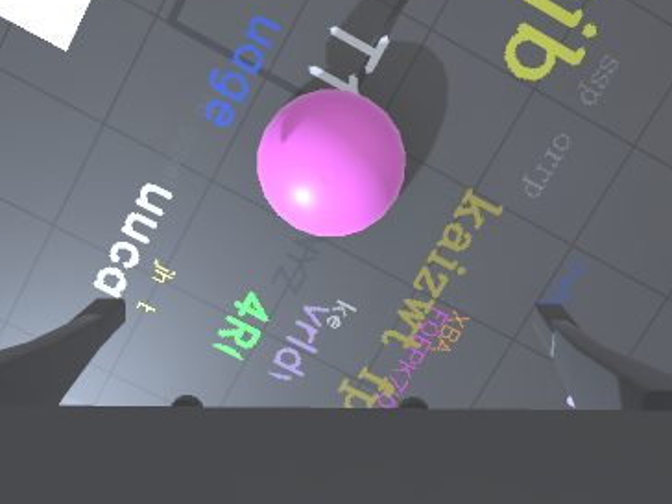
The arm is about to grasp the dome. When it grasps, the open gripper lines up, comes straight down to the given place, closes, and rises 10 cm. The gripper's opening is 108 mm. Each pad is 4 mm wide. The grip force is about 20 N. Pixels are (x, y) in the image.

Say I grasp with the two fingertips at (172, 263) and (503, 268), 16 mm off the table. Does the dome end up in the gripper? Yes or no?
No
